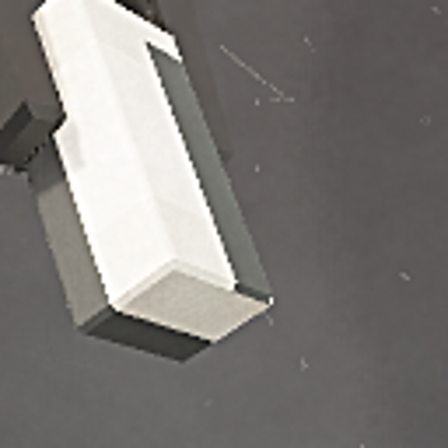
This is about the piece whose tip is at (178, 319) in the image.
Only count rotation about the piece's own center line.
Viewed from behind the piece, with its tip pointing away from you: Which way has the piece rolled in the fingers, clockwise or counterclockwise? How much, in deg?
10 degrees counterclockwise
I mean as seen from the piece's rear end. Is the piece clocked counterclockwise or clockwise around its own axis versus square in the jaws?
counterclockwise
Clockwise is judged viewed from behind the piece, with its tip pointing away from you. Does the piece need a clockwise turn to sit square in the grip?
yes
